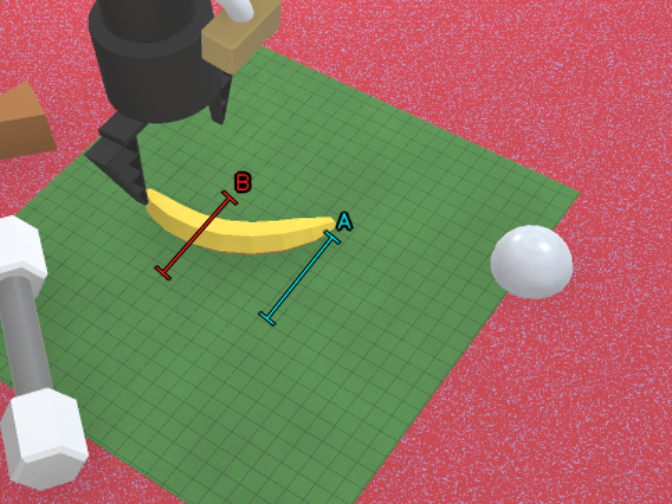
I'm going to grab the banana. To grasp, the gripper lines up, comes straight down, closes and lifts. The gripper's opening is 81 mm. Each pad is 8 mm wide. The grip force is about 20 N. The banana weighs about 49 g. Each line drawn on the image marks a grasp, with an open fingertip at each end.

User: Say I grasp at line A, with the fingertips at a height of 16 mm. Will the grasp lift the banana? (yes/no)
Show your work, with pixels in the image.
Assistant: Open fingertips: (267, 318) and (332, 237)
Way in: clear.
Between the pads: nothing. They close 11 mm to the side of it.
Answer: no
